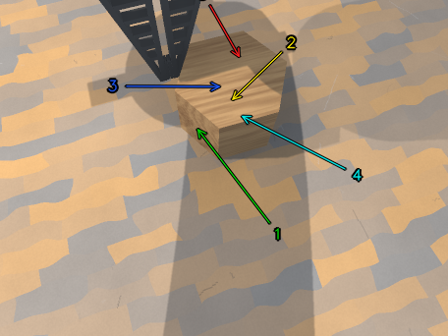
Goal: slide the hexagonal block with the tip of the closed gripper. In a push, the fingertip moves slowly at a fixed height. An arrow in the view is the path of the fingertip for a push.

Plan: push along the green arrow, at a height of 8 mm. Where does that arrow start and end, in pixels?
From (269, 223) to (198, 129)

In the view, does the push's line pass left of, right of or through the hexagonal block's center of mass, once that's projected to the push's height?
Left of it

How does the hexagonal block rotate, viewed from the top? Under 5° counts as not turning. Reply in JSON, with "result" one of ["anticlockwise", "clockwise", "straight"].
{"result": "clockwise"}
